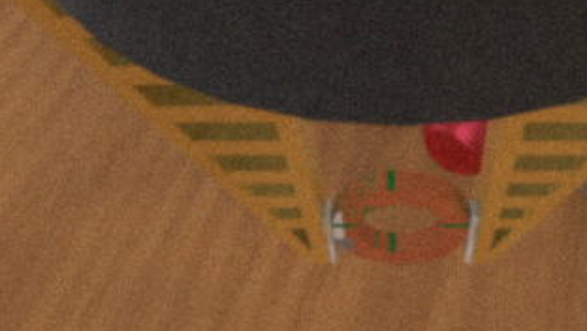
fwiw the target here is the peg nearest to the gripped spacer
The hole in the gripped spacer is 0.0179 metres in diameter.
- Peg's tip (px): (449, 153)
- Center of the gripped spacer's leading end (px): (400, 209)
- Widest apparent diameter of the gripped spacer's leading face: 134 px
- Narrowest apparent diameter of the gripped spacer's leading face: 76 px
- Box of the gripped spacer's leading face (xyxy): [333, 168, 467, 244]
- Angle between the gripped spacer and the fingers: 90°
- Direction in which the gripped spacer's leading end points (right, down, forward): [0.00, -0.86, 0.51]
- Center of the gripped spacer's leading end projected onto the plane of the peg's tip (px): (450, 146)
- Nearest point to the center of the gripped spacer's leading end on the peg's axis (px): (400, 215)

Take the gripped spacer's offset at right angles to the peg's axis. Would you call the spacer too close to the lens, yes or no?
Yes

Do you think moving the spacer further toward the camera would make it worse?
Yes

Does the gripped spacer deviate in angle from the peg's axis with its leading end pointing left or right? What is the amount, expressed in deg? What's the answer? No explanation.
Left, 31°

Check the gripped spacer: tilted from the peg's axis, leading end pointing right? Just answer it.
No

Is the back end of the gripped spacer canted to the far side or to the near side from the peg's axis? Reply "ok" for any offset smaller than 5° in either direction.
Near side

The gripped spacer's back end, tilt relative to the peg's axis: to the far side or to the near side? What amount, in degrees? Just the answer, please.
Near side, 13°
